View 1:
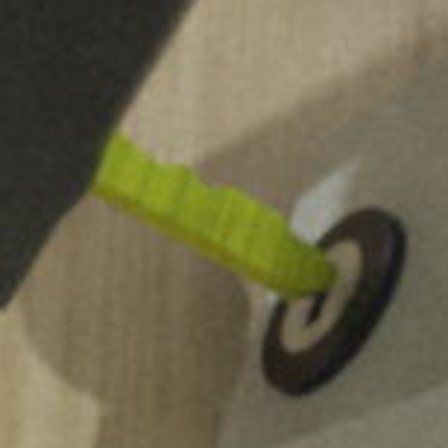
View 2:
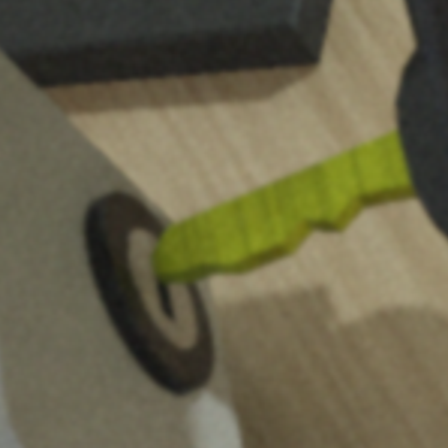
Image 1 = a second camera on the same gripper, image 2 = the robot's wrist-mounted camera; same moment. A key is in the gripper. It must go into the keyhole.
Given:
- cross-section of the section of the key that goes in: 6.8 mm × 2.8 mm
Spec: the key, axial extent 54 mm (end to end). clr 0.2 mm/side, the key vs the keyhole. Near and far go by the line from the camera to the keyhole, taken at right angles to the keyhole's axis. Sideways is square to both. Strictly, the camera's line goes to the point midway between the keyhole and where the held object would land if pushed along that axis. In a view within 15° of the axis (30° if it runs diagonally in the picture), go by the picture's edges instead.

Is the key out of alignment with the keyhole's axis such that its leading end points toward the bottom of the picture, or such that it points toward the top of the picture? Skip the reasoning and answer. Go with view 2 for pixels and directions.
up

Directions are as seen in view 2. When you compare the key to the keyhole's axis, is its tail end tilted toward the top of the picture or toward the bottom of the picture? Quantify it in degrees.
2 degrees down

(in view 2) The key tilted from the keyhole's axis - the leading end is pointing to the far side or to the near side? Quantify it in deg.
2 degrees to the near side

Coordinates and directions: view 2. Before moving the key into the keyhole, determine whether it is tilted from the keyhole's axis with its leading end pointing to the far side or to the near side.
near side

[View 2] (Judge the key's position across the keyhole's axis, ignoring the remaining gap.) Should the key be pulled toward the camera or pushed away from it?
pushed

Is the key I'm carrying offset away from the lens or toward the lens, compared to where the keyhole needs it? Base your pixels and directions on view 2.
It's offset toward the lens.

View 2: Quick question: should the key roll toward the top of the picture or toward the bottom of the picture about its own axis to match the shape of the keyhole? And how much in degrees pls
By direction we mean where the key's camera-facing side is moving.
3 degrees up
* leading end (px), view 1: [328, 282]
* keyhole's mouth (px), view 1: [320, 297]
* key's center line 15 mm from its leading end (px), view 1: [208, 216]
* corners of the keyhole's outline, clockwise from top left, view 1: [321, 272], [338, 263], [319, 321], [302, 330]
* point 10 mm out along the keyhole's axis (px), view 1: [245, 253]
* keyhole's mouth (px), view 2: [163, 289]
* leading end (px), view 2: [157, 270]
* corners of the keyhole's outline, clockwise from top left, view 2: [150, 253], [165, 267], [176, 325], [160, 312]
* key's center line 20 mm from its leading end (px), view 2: [335, 196]
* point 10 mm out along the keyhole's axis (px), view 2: [246, 251]
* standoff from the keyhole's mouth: 1 mm
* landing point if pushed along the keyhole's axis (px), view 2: [146, 275]
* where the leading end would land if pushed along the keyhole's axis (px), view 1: [338, 287]
